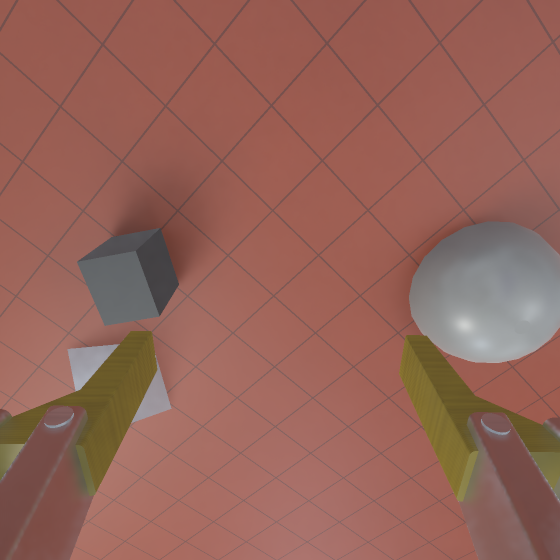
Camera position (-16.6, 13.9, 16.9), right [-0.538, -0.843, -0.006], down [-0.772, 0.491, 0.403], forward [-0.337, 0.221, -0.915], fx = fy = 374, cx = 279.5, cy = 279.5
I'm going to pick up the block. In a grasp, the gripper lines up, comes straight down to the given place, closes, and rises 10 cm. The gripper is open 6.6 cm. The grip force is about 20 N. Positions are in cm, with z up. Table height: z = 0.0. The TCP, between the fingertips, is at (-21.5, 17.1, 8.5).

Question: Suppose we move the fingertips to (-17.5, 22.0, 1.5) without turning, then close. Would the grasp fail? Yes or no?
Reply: No
